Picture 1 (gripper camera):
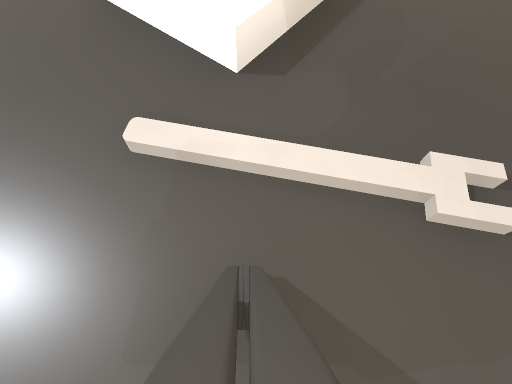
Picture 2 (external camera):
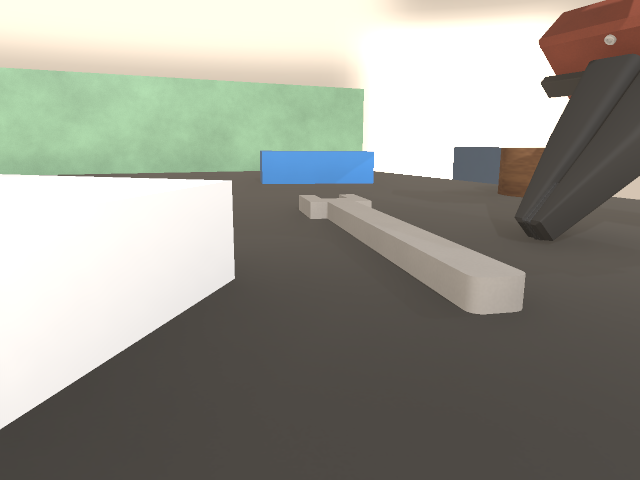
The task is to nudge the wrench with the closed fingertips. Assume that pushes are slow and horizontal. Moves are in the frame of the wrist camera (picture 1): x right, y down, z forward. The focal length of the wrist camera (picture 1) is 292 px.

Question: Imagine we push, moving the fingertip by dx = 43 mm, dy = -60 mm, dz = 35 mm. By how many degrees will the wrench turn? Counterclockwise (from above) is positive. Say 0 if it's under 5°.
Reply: -10

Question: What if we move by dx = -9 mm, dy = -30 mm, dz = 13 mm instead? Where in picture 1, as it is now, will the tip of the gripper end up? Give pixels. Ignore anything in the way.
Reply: (226, 204)
